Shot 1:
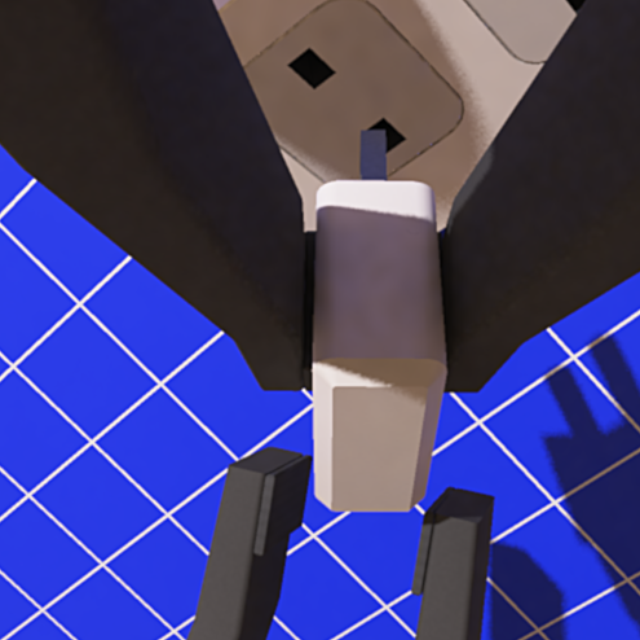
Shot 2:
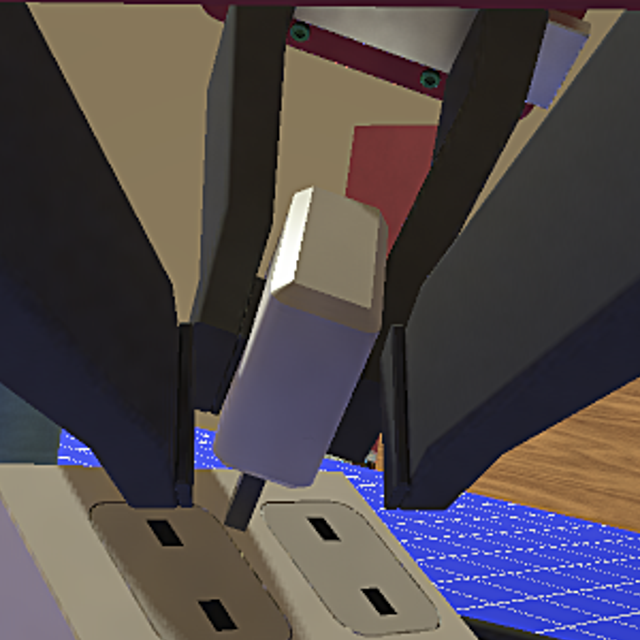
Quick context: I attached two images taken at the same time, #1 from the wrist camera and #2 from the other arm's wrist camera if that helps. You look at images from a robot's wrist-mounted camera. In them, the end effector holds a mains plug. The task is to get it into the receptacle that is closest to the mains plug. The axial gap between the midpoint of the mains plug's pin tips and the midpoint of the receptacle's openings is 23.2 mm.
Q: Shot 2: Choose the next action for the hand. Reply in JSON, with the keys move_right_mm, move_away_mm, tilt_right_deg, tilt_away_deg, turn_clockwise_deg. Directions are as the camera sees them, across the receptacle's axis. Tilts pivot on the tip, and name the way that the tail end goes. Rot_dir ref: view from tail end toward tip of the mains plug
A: {"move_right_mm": 0.0, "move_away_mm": 0.3, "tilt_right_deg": 7, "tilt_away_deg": 7, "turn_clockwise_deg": -39}
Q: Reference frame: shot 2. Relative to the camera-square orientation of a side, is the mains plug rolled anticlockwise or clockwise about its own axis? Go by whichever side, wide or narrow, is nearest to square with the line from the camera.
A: Anticlockwise
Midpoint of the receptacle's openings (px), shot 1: (349, 103)
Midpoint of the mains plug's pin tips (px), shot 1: (369, 187)
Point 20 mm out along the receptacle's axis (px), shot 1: (367, 174)
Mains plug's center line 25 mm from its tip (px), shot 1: (372, 305)
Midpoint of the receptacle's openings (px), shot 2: (190, 572)
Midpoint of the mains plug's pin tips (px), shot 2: (244, 482)
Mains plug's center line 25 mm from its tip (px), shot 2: (287, 373)
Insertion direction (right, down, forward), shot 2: [-0.45, 0.78, 0.43]
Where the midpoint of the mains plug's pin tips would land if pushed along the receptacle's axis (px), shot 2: (189, 573)
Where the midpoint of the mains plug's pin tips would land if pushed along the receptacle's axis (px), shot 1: (349, 105)
